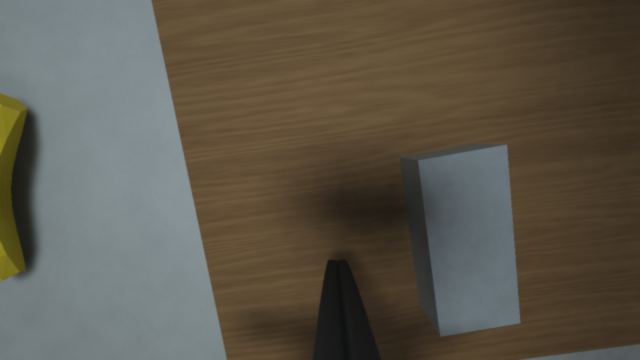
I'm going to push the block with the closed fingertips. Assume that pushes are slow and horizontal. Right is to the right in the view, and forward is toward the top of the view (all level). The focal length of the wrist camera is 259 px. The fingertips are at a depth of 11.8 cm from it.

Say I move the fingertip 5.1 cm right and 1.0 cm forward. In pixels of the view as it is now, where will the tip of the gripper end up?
(449, 243)

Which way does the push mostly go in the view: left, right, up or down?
right

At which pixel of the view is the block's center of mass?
(456, 235)

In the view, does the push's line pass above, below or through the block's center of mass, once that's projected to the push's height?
Through it

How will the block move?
It slides along with almost no turn.

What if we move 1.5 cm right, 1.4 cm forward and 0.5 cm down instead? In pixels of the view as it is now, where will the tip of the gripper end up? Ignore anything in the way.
(367, 230)
